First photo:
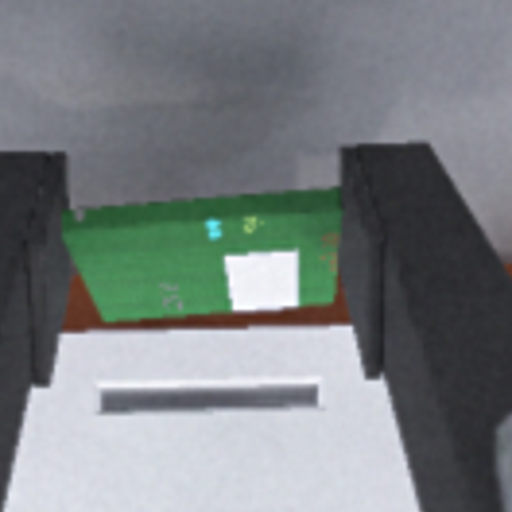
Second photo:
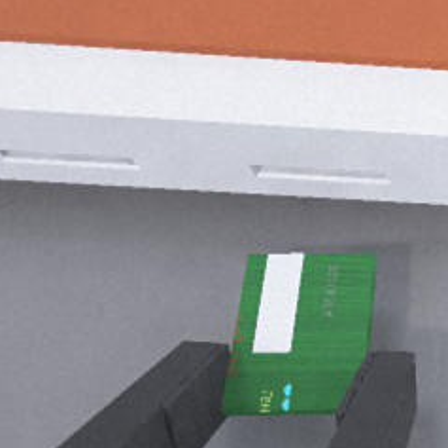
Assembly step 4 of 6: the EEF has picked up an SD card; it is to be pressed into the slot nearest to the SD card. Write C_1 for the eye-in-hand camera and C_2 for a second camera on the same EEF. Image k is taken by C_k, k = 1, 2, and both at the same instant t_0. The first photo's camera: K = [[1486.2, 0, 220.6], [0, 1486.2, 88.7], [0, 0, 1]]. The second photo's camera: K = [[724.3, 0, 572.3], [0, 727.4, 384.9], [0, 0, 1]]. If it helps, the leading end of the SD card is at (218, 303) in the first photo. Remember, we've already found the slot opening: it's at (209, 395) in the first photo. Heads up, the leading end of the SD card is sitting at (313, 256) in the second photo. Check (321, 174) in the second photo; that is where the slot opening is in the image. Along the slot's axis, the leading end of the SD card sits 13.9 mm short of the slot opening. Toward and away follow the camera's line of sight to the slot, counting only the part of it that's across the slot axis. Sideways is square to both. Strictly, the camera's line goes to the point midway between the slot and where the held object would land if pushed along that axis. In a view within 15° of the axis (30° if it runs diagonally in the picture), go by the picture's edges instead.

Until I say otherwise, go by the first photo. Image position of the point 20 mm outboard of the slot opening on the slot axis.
(208, 346)
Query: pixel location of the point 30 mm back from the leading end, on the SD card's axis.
(202, 216)
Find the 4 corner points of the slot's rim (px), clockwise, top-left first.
(100, 387), (318, 382), (319, 404), (99, 409)
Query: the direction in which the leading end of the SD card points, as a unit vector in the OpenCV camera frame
[0.05, 0.38, 0.92]
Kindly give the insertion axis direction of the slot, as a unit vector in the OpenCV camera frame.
[0.00, 0.43, 0.90]
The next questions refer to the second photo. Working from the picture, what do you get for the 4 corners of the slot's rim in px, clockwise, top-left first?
(253, 166), (384, 174), (387, 182), (258, 174)
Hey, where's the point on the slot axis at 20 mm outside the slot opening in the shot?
(305, 268)
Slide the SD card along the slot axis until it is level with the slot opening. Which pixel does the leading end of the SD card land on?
(324, 193)
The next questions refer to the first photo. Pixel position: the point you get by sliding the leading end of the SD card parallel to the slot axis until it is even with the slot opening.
(218, 340)
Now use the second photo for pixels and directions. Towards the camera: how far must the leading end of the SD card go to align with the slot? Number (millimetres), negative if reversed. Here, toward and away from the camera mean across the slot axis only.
+6.3
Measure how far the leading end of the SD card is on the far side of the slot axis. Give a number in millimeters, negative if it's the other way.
+6.3
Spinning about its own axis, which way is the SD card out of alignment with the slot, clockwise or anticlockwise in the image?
It's out anticlockwise.
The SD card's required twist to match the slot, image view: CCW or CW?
CW
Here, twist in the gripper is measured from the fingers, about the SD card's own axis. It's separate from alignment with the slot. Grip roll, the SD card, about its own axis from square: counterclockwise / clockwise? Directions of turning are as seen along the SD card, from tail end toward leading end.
counterclockwise
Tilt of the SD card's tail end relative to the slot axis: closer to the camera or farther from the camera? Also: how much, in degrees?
closer, 3.8 deg
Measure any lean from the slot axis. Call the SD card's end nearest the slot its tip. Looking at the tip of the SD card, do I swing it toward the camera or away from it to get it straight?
Toward
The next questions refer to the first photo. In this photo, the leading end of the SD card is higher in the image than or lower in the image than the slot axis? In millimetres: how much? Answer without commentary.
higher, 6.3 mm
